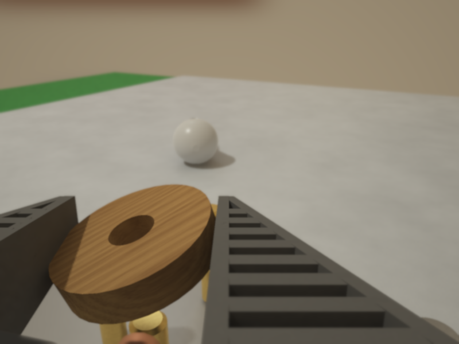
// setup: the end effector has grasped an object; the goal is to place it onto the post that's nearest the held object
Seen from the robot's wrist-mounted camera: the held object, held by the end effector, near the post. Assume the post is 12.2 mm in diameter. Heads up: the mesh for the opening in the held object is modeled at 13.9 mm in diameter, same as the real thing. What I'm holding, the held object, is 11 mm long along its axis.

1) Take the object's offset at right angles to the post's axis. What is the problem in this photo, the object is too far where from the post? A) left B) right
B
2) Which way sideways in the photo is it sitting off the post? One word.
right
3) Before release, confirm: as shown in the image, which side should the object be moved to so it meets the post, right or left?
Left
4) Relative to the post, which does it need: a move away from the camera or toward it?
toward
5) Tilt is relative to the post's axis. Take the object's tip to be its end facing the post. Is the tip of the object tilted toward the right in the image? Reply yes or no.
yes
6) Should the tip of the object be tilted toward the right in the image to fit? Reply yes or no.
no
